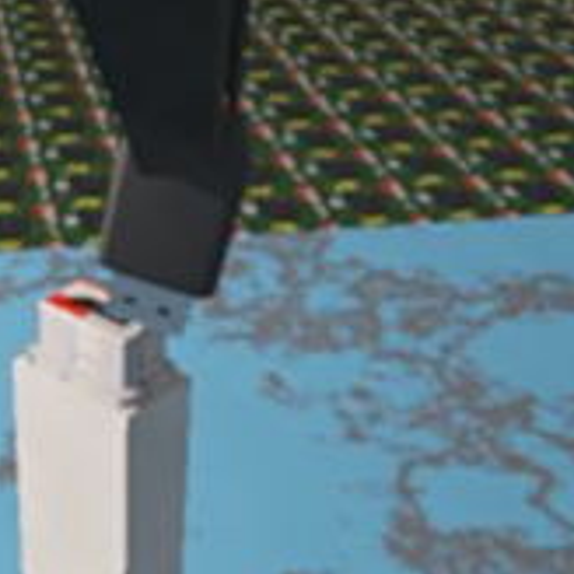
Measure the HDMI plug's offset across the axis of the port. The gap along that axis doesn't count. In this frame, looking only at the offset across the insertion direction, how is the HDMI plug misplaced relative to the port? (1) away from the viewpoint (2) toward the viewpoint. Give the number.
2
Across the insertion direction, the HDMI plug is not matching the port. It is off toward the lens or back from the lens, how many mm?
Toward the lens, 6.5 mm.
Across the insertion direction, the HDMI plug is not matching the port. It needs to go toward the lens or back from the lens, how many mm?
Back from the lens, 6.5 mm.
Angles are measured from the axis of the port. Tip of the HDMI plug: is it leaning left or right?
Left.
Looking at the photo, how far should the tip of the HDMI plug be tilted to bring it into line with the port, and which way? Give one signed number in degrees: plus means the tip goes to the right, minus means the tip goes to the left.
11°
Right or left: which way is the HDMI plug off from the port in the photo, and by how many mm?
Right, 7.5 mm
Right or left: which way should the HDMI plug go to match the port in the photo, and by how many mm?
Left, 7.5 mm
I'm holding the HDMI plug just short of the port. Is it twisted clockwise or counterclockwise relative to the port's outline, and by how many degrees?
Counterclockwise, 26 degrees.
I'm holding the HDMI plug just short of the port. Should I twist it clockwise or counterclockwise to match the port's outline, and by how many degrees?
Clockwise, 26 degrees.
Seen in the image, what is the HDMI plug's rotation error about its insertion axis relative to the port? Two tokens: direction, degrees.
anticlockwise 26
